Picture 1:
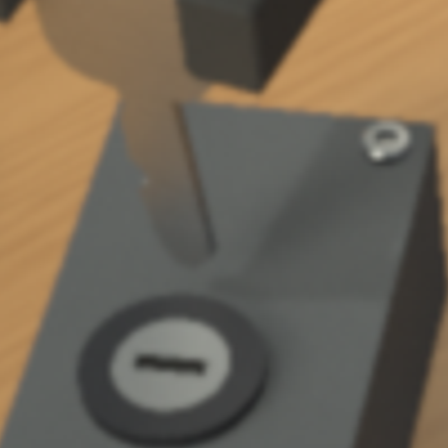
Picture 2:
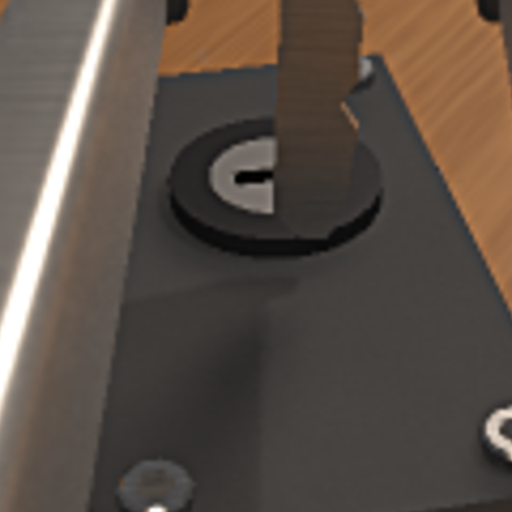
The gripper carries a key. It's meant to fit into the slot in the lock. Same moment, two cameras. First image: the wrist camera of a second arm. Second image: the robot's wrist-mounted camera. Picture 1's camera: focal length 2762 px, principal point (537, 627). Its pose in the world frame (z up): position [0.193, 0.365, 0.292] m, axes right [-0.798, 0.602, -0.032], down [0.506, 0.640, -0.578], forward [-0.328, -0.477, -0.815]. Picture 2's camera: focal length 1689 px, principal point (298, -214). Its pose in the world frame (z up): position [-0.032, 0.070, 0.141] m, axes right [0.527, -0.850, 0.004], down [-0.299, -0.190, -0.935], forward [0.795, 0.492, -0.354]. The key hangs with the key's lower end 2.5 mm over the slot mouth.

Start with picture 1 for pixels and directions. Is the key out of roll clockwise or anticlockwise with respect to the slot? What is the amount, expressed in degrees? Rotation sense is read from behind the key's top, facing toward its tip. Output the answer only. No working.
13° clockwise

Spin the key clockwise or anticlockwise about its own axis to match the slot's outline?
anticlockwise

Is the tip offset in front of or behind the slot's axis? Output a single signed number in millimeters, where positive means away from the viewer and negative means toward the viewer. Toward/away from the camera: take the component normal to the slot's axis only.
14.1

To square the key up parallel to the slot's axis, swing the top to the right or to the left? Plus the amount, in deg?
3° right

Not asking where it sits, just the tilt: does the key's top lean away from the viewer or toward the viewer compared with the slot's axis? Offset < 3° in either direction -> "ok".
ok
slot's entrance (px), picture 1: (170, 364)
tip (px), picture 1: (188, 261)
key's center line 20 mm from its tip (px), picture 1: (159, 149)
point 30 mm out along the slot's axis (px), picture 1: (134, 192)
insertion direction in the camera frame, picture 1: [0.03, 0.58, 0.82]
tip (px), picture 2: (313, 234)
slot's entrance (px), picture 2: (275, 174)
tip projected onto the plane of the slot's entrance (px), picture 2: (313, 255)
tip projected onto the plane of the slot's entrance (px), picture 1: (191, 274)

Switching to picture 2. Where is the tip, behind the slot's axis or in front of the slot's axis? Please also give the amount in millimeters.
14.4 mm in front

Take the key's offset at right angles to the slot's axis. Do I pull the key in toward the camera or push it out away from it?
Push it out away from the camera, 14.4 mm.
